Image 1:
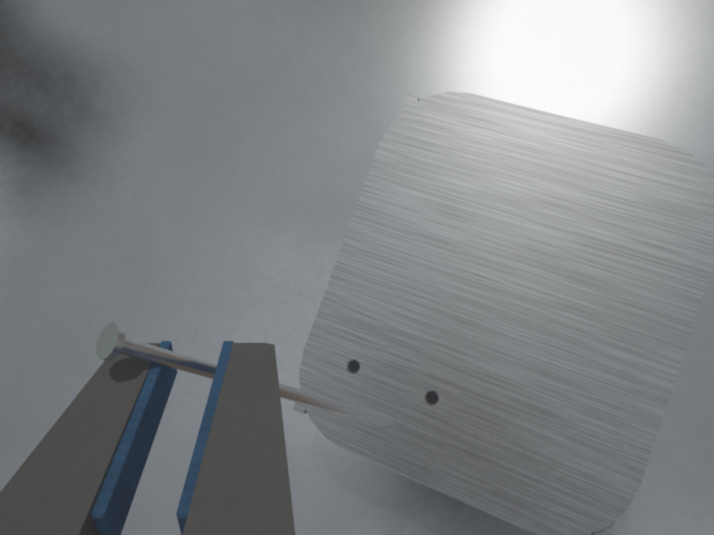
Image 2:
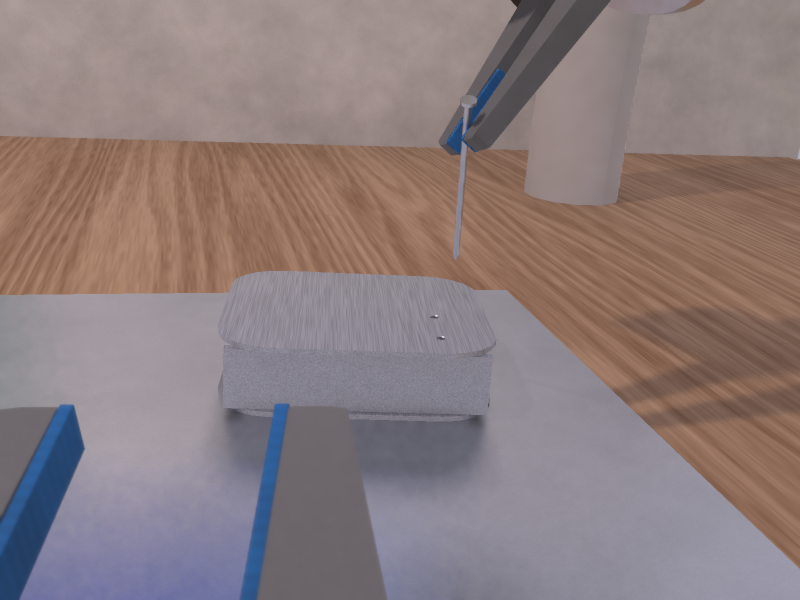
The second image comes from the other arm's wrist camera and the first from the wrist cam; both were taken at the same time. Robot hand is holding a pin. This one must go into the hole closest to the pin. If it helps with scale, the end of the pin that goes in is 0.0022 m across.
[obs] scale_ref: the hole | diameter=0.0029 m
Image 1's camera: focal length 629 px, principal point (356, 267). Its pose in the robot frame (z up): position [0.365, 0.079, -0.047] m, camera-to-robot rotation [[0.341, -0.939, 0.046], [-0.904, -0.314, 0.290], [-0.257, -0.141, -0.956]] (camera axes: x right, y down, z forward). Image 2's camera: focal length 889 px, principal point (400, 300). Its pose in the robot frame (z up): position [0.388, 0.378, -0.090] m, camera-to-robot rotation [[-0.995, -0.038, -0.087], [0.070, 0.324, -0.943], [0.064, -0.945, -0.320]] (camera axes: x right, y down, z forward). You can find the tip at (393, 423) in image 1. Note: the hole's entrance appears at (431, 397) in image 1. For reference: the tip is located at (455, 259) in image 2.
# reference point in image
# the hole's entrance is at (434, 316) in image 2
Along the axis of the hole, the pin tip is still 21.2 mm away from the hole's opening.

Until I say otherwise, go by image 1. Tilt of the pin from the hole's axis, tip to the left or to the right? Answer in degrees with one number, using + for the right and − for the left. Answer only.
24
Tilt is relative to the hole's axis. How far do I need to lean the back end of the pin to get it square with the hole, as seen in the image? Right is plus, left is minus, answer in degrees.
24°
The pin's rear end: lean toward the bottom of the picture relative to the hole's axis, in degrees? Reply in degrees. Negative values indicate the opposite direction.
-14
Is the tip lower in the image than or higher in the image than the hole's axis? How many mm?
Lower, 3.8 mm
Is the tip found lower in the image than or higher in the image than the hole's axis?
Lower
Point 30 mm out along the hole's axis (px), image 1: (407, 407)
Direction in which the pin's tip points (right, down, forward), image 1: [0.62, 0.34, 0.70]
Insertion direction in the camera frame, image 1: [0.26, 0.14, 0.96]
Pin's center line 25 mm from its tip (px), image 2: (460, 201)
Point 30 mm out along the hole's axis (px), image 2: (441, 231)
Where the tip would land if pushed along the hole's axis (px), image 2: (450, 320)
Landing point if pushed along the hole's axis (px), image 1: (412, 414)
